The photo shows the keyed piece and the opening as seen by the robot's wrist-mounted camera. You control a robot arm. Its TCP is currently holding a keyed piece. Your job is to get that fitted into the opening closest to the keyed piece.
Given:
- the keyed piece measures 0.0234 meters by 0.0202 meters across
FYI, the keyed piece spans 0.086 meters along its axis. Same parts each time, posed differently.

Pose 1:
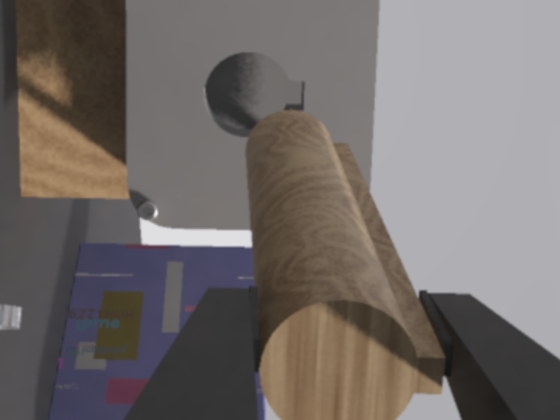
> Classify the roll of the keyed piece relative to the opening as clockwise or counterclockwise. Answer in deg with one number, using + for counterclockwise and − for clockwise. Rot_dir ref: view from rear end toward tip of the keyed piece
-1
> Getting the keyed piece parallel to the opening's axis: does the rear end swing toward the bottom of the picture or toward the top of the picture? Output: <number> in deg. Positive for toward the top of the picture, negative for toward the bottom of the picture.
2

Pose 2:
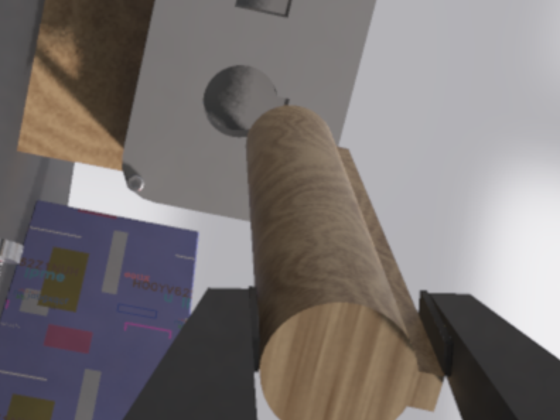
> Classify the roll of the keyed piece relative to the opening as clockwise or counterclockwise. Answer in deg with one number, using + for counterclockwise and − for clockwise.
0
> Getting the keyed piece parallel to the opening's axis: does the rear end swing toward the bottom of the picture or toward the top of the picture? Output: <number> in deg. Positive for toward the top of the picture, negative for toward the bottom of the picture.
2

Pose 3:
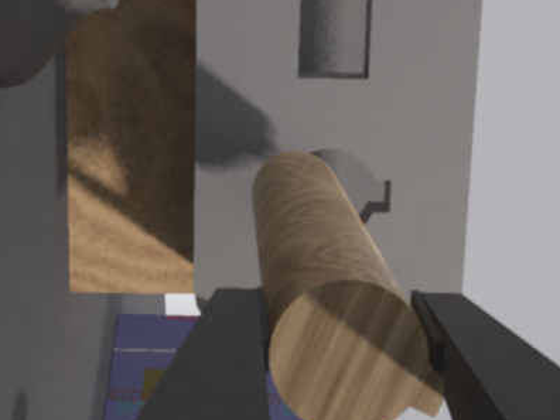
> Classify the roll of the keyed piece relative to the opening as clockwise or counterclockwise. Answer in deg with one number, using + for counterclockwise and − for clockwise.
-23
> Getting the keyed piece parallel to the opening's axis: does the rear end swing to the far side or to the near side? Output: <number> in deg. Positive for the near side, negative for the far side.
-6

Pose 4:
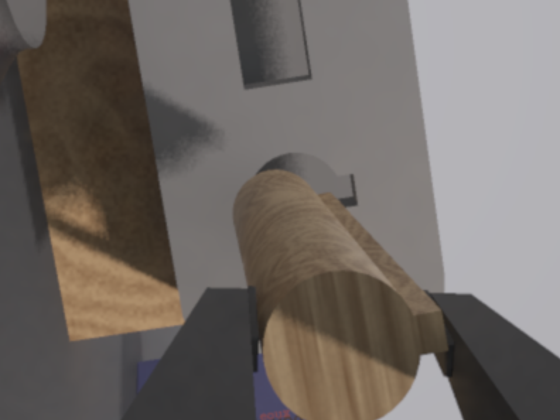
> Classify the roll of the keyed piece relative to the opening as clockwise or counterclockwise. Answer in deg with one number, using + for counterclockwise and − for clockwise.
1
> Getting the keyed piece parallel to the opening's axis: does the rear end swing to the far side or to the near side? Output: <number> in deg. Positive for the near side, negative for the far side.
-6

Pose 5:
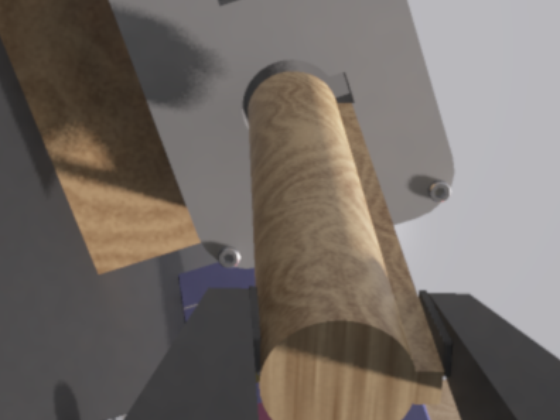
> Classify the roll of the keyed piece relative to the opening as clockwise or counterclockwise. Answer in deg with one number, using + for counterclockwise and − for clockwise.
-20
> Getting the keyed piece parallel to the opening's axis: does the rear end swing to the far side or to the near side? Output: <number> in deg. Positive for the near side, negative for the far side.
5

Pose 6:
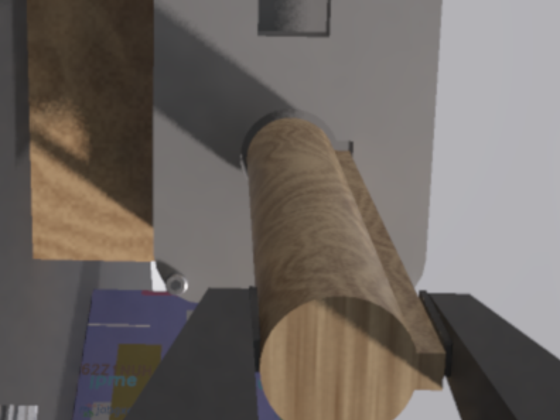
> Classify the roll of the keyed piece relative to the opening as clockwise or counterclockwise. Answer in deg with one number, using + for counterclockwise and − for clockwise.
0
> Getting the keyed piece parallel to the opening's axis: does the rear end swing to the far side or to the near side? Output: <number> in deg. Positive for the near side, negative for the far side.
0

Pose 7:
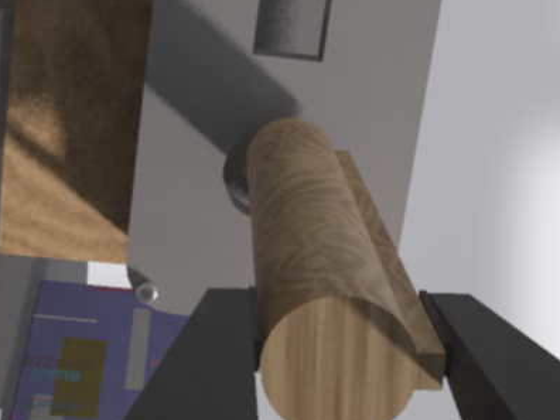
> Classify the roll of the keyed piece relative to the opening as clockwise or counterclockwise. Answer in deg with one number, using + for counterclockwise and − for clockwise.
6
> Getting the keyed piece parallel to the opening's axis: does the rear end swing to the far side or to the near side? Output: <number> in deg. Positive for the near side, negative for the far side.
-2

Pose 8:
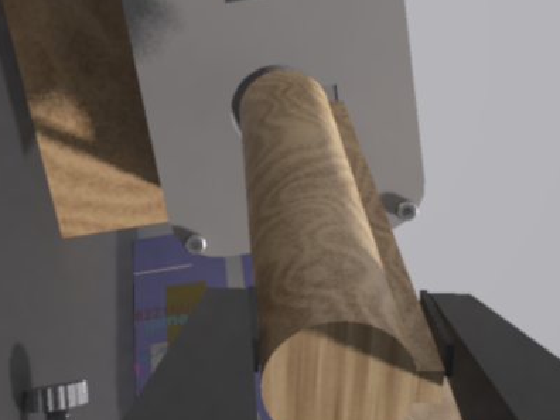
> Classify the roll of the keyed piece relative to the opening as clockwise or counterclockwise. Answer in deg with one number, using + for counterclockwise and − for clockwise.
-11
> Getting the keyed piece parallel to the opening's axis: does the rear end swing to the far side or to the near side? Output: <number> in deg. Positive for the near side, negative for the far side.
3
